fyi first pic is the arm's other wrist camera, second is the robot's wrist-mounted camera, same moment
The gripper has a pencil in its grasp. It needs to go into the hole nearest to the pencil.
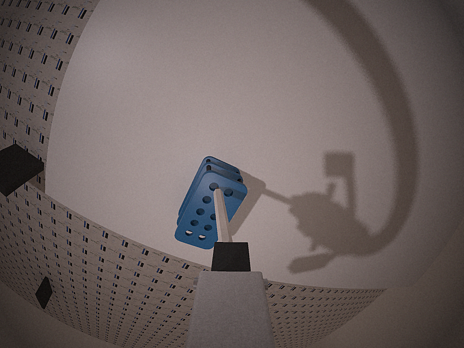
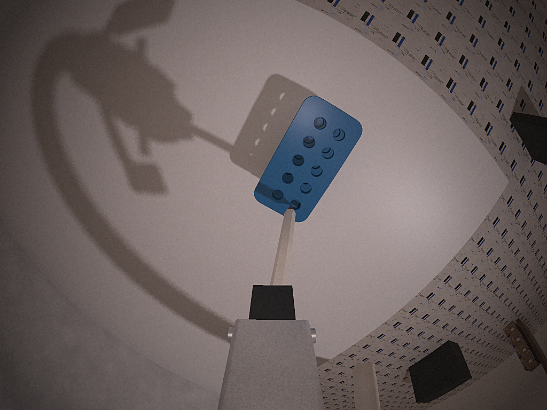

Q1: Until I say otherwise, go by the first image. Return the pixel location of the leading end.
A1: (217, 187)
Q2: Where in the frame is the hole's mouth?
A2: (213, 186)
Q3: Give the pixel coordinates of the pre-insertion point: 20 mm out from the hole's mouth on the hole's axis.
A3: (214, 197)
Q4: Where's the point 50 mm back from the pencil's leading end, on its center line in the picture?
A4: (221, 214)
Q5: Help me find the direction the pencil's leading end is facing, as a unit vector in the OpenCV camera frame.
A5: [-0.13, -0.33, 0.93]
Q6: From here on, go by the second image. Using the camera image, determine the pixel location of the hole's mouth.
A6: (295, 204)
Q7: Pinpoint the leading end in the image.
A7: (291, 205)
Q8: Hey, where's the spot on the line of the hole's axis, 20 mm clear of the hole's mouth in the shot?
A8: (293, 215)
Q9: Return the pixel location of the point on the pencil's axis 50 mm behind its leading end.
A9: (285, 242)
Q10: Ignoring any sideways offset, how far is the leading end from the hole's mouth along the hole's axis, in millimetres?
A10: 1.5 mm
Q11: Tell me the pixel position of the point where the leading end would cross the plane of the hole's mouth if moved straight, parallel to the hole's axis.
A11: (291, 205)
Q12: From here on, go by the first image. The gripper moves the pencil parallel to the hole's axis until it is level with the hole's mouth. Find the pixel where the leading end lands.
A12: (217, 186)
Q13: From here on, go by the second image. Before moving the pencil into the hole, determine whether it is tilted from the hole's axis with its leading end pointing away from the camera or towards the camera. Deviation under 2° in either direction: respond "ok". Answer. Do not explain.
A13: Towards
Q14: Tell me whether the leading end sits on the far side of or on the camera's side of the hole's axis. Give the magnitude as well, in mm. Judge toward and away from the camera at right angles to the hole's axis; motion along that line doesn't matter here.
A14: Far side, 0.7 mm
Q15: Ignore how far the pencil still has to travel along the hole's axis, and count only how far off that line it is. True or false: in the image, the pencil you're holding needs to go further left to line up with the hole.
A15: False
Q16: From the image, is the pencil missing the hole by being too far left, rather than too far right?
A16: Yes
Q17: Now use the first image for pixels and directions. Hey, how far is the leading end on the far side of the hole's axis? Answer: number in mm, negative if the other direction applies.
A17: -0.2
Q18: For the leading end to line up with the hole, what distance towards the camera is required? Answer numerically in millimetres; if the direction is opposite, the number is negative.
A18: -0.2
